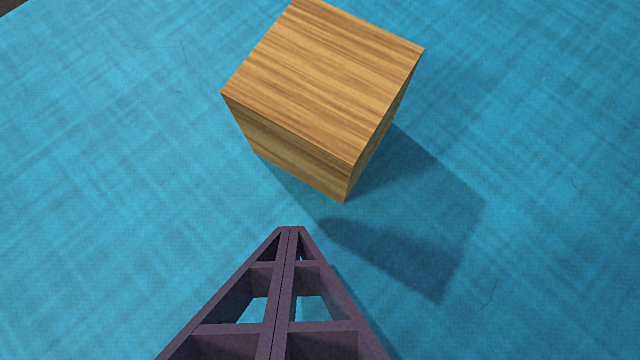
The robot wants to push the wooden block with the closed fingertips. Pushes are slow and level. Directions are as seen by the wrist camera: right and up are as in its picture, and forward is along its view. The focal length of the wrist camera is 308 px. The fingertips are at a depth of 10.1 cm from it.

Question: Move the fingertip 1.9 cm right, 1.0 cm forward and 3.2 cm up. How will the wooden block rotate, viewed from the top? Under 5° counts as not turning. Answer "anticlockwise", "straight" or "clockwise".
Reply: anticlockwise

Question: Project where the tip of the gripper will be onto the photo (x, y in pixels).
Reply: (347, 144)

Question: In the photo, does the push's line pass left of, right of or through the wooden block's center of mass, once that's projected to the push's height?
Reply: Right of it

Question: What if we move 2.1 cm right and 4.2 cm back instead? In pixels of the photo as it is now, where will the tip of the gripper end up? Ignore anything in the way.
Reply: (383, 280)
